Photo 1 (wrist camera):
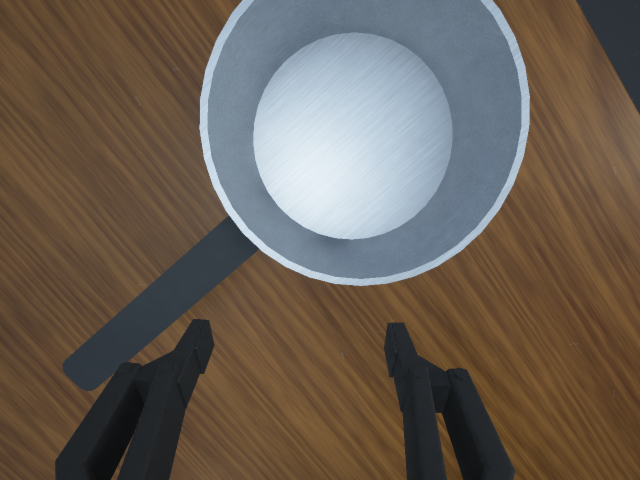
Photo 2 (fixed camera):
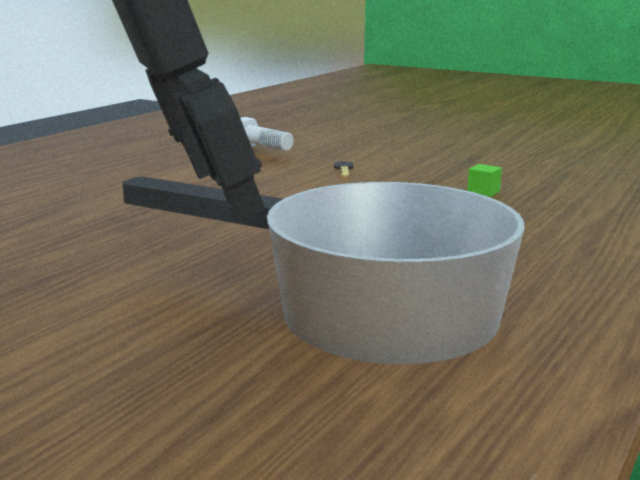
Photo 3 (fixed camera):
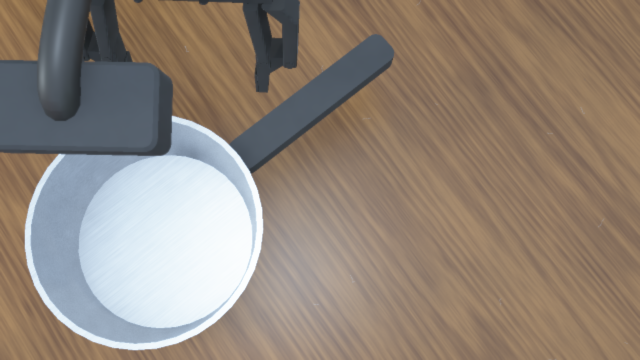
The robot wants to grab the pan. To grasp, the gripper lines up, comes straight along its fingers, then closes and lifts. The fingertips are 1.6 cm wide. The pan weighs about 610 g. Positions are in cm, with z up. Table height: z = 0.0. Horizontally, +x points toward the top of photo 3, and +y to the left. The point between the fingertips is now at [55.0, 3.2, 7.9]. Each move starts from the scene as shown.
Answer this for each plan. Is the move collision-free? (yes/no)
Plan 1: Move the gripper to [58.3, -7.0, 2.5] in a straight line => no
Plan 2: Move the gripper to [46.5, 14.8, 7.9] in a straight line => yes
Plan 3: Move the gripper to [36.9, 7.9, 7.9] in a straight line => yes
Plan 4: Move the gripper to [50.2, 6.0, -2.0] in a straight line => no
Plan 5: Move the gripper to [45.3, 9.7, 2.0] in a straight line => no
